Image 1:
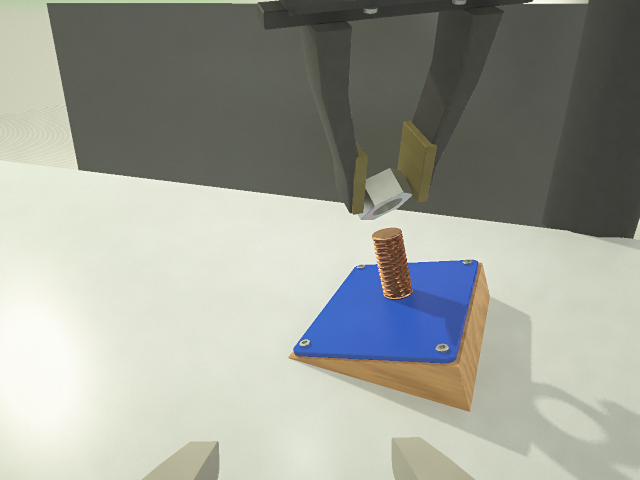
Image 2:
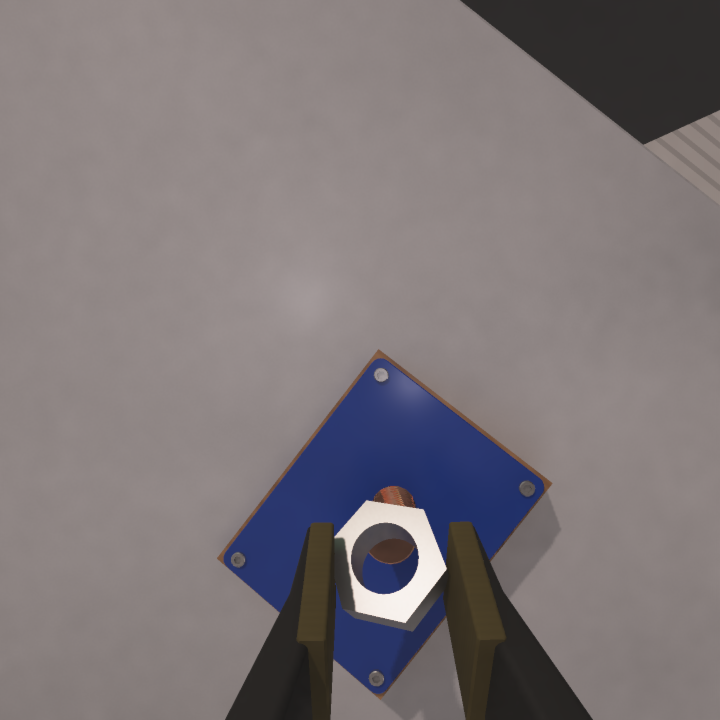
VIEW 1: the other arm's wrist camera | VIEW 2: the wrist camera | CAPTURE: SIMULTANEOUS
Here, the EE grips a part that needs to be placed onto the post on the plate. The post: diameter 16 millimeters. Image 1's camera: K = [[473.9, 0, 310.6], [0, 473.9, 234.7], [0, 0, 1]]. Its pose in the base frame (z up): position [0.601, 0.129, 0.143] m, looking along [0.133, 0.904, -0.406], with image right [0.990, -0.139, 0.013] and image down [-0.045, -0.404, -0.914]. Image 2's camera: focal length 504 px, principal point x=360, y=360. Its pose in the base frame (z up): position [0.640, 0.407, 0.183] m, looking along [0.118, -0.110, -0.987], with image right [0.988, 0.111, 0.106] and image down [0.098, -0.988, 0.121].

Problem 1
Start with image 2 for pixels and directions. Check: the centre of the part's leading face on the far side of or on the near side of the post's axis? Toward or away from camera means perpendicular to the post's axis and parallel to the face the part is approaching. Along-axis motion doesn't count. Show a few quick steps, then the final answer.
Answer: Image 2: leading end at x=393, y=570, post at x=389, y=537
Image 1: leading end at x=387, y=207, post at x=386, y=232
Let g be the gap along the axis, d the offset away from image 2's camera, and s the offset to the right in image 2
s ≈ 2.1 mm
In image 2 it looks 7.9 mm out along the axis: 0.3 g + 0.95 d - 0.02 s = 7.9
In image 1 it looks 12.3 mm out along the axis: 0.95 g - 0.32 d + 0.07 s = 12.3
Solving: g = 14.1 mm, d = 3.9 mm
=> far side
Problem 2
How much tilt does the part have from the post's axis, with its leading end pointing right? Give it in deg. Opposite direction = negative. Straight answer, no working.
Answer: 11
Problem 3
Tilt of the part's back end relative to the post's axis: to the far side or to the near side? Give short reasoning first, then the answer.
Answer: Leading end at x=393, y=570
10 mm back along its center line: x=386, y=560
If it were straight, that would be at x=391, y=586
The difference has a component of 21.8 px to the near side
At about 4.18 px/mm, that's 21.8 / 4.18 = 5.2 mm
Its back end leans asin(5.2 / 10) = 31° that way, so its leading end points to the far side
=> near side
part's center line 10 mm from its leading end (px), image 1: x=378, y=189
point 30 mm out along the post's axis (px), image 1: x=375, y=175
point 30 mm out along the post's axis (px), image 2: x=383, y=578
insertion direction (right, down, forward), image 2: [0.10, 0.04, 0.99]
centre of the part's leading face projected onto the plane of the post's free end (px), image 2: x=395, y=552
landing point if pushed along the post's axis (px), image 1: x=392, y=233
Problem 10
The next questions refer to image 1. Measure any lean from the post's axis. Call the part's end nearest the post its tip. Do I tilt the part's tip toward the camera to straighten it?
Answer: No.
